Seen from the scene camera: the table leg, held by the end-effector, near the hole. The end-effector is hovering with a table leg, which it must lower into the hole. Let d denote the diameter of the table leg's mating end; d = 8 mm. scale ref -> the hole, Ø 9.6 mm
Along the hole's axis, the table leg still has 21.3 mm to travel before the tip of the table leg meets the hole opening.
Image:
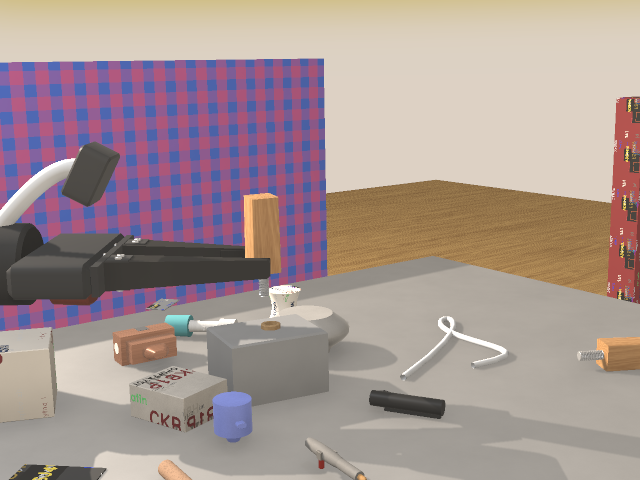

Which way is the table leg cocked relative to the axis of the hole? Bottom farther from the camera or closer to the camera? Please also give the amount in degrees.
farther, 2°
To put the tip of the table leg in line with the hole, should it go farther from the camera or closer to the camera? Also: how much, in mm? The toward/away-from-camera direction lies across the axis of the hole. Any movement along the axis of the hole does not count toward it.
Unclear from this view: probably between 8 mm closer and 3 mm farther. A closer look or another angle would help.
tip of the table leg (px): (264, 295)
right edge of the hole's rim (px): (276, 323)
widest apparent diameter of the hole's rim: 12 px
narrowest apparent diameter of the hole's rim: 4 px
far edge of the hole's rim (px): (270, 321)
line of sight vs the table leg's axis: 73°
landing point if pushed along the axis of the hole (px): (265, 322)
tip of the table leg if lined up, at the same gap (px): (269, 296)
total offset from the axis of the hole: 6 mm
